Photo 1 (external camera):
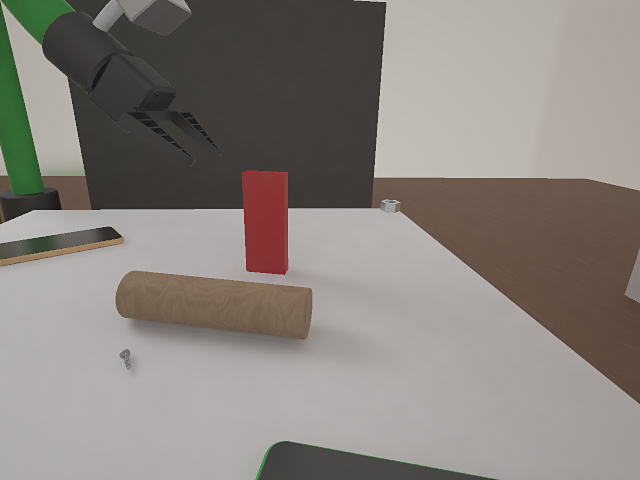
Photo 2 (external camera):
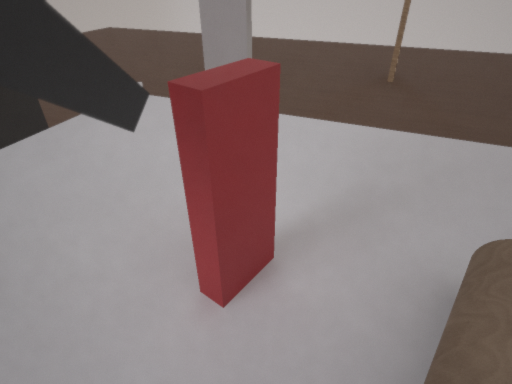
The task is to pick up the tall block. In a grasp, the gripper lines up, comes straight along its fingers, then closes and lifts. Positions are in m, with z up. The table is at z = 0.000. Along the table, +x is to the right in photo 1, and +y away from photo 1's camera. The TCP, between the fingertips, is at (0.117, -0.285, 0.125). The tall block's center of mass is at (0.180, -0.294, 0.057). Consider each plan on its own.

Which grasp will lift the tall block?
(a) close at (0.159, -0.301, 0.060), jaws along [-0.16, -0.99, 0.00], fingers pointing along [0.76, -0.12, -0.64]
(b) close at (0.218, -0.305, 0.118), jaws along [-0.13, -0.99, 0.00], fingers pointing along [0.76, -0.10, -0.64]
(a)

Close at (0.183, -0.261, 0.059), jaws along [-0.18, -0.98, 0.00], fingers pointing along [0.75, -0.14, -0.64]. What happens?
A finger hits the tall block on the way in.

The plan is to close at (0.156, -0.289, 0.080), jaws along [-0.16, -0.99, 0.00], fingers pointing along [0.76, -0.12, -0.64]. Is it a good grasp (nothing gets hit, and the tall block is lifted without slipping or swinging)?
Yes.
